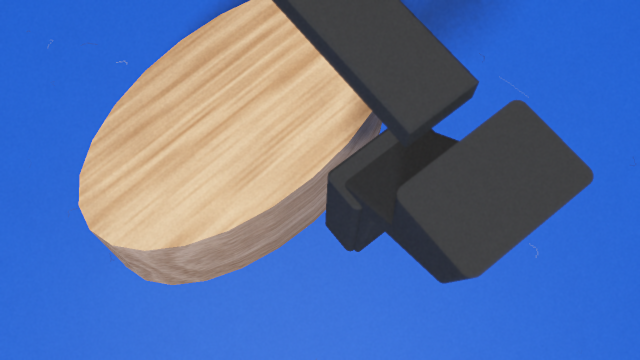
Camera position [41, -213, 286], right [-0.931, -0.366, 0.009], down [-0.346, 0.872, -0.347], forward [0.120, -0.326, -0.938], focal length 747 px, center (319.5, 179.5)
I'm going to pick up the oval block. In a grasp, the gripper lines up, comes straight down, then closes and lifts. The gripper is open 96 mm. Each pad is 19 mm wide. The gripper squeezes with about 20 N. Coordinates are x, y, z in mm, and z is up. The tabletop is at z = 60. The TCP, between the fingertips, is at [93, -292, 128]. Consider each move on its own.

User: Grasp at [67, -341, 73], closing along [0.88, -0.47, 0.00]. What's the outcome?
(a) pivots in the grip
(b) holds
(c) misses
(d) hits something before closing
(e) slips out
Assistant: e

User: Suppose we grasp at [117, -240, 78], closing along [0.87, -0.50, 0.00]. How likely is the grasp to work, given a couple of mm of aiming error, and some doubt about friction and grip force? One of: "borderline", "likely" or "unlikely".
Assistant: borderline

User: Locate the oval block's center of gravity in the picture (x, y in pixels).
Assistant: [250, 136]

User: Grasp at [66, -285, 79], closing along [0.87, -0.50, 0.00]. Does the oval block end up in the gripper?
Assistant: No.

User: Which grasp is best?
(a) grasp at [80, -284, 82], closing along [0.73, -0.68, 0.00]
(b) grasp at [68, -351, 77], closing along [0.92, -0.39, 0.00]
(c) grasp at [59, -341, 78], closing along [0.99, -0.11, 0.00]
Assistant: (a)

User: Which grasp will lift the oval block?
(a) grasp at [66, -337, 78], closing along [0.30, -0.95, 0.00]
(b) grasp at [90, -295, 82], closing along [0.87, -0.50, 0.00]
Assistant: (b)
